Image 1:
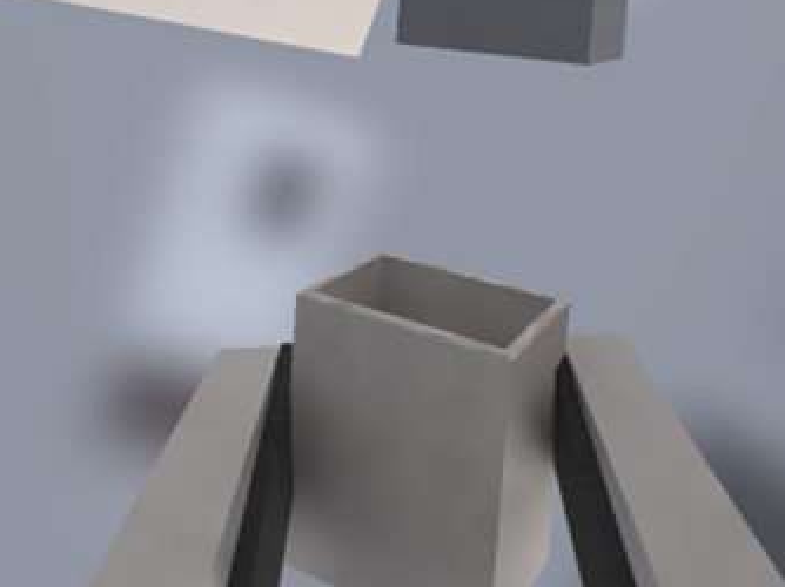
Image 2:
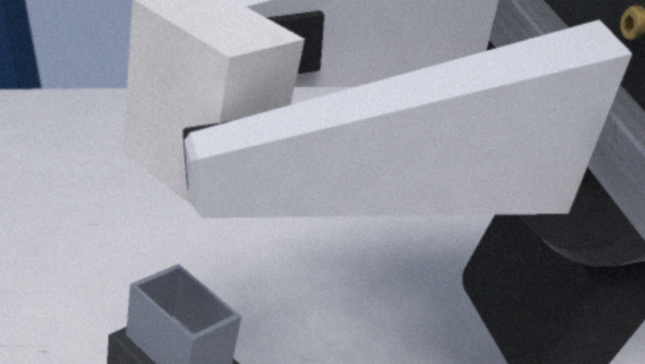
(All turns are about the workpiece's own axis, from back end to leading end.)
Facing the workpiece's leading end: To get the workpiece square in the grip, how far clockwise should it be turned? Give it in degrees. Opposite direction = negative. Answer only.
-29

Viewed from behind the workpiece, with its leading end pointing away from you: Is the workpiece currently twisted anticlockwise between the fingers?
Yes

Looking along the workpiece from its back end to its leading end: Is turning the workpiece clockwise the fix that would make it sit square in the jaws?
Yes

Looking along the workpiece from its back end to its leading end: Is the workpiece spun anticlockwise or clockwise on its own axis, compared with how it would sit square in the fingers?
Anticlockwise
